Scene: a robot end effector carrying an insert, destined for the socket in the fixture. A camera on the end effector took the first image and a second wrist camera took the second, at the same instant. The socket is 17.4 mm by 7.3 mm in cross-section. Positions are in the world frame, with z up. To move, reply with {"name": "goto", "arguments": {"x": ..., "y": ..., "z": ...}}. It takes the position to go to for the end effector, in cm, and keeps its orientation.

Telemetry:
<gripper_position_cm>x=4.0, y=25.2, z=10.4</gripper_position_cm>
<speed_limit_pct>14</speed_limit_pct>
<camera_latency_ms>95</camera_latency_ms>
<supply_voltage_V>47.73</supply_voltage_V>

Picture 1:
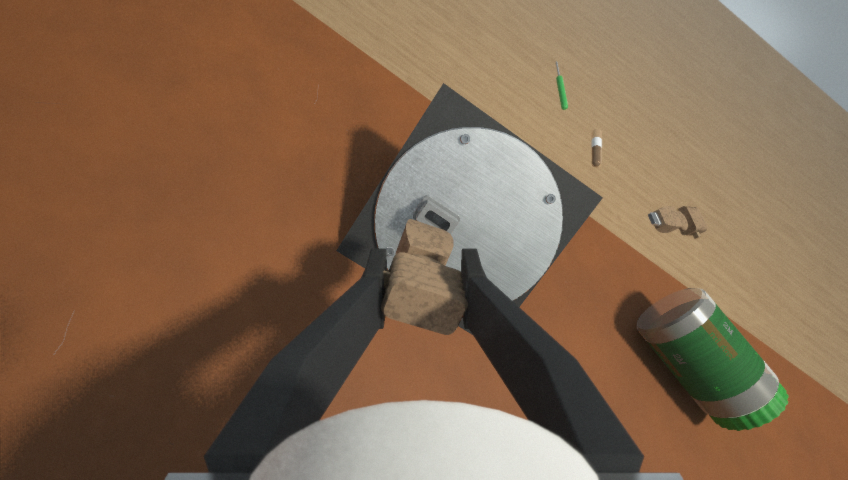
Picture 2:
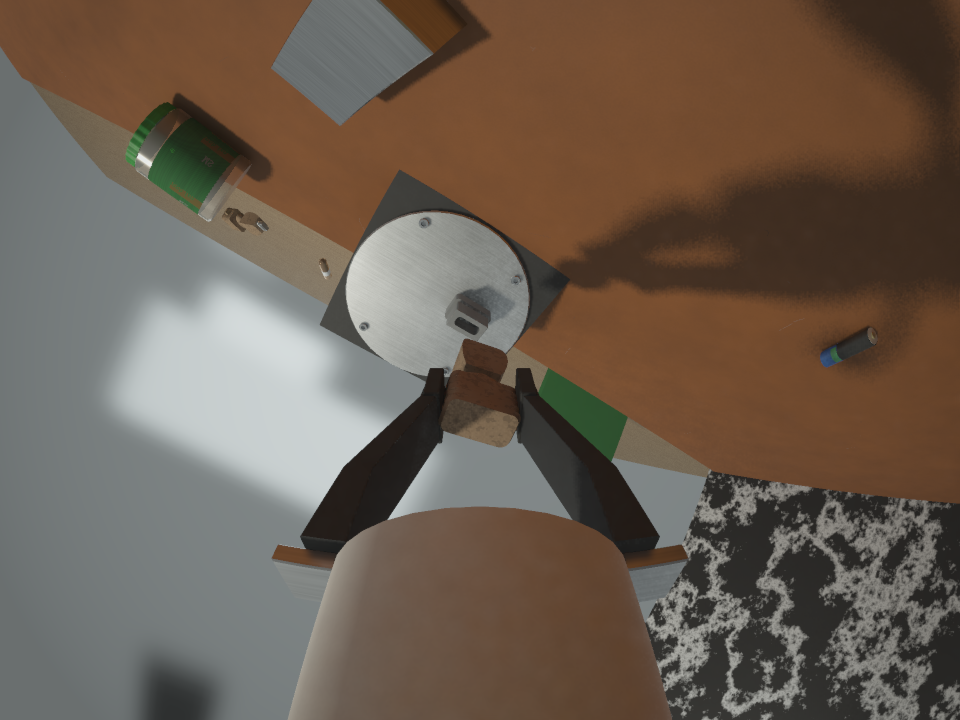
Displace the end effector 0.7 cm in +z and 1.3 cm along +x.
{"name": "goto", "arguments": {"x": 5.3, "y": 25.2, "z": 11.1}}
